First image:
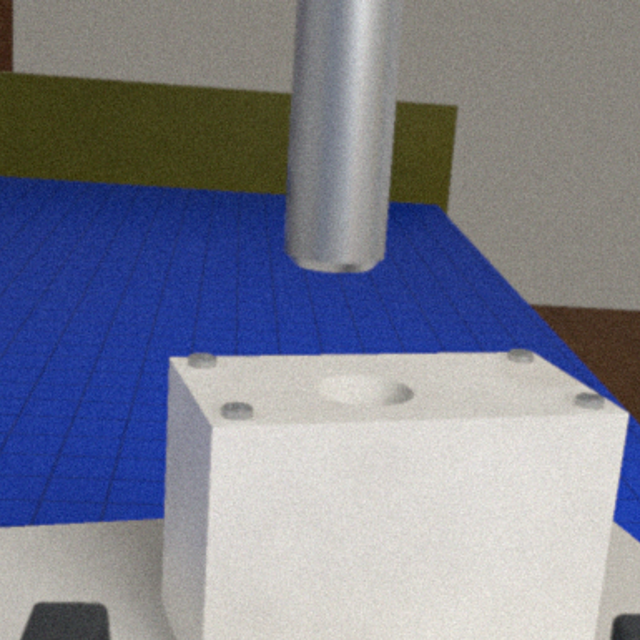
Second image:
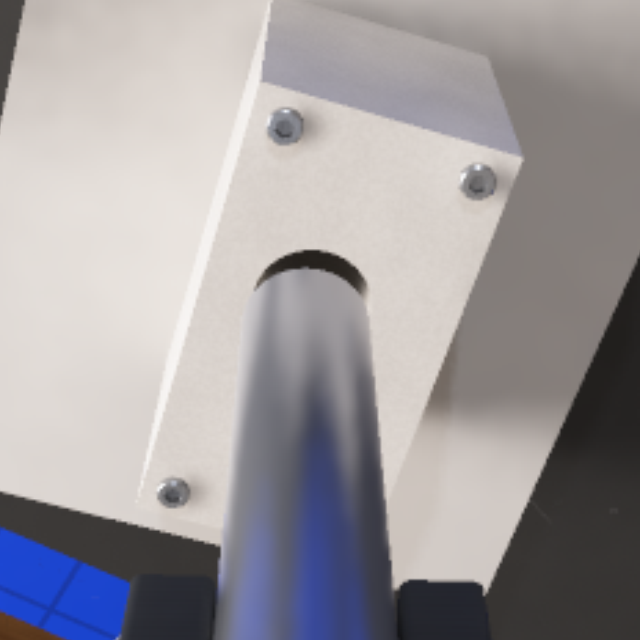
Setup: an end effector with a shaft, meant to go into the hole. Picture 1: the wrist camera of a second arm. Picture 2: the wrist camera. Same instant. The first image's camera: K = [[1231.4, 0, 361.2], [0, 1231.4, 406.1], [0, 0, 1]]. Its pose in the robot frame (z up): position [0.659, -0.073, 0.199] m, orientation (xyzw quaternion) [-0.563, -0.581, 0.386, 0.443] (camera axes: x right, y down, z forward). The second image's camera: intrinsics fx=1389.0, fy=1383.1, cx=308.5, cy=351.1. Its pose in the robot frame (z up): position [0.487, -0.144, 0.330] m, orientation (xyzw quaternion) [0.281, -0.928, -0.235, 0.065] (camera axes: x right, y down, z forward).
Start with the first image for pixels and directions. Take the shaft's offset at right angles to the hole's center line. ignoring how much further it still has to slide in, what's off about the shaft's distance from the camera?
it's too close
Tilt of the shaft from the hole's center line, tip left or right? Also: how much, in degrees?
1° right
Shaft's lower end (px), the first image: (333, 264)
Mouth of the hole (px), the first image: (364, 390)
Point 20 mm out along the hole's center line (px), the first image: (373, 287)
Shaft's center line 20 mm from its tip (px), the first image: (340, 152)
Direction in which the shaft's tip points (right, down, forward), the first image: [-0.07, 0.95, 0.30]
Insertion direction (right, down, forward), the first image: [-0.08, 0.95, 0.31]
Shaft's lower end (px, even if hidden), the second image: (305, 320)
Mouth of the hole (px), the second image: (311, 304)
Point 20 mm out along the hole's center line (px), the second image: (310, 363)
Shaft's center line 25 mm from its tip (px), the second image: (305, 409)
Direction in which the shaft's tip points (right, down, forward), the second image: [0.00, -0.47, 0.88]
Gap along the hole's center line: 25.1 mm
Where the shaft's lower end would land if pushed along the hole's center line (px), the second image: (307, 248)
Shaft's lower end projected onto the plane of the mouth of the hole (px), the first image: (323, 396)
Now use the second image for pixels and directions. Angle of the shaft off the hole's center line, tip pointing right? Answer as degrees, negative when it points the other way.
-1
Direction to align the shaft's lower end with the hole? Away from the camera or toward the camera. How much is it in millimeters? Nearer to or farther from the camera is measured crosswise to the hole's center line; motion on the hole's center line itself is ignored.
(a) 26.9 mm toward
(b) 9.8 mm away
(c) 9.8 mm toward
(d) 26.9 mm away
b
